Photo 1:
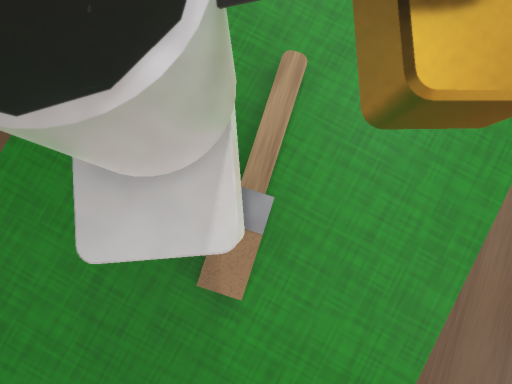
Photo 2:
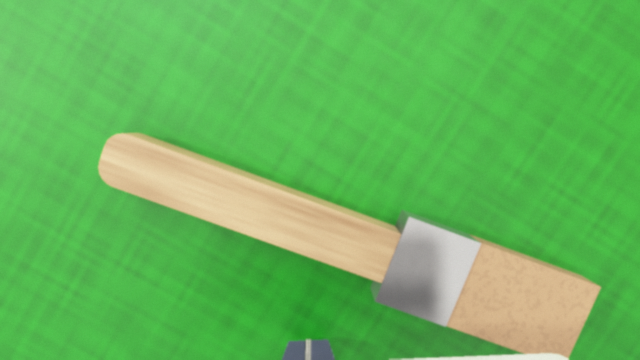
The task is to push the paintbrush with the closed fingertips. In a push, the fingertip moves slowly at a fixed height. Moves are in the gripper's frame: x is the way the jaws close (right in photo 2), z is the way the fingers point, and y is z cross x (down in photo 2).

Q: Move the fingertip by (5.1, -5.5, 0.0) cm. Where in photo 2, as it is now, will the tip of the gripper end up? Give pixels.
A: (450, 191)

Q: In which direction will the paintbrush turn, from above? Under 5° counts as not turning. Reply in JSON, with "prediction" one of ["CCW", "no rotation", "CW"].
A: {"prediction": "CCW"}
